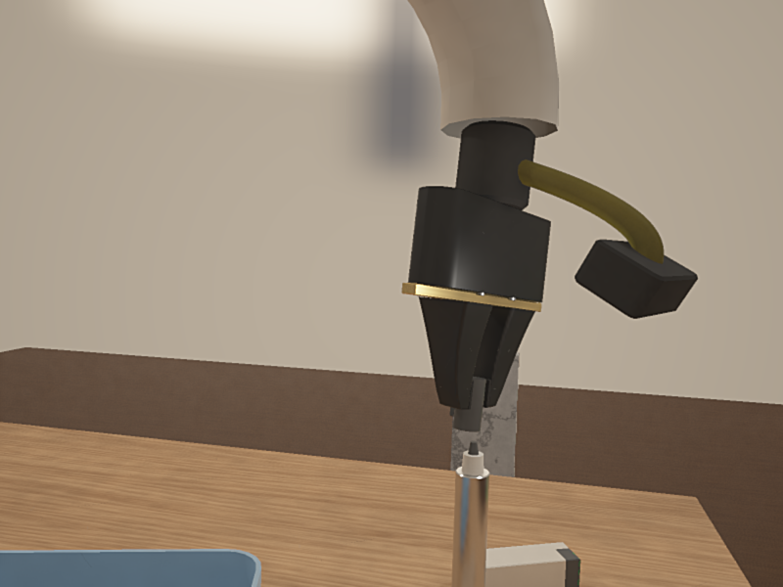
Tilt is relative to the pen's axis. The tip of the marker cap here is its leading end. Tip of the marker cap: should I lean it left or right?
Right.
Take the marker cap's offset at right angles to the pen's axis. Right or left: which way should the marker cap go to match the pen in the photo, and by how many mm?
Right, 5 mm
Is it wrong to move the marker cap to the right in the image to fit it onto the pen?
No
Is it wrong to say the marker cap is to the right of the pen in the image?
Yes
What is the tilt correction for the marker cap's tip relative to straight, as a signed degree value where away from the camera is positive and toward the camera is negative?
+6°
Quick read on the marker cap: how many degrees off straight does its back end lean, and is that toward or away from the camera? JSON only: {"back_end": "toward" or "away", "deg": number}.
{"back_end": "away", "deg": 6}
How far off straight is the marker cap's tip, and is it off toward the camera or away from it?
6°, toward the camera
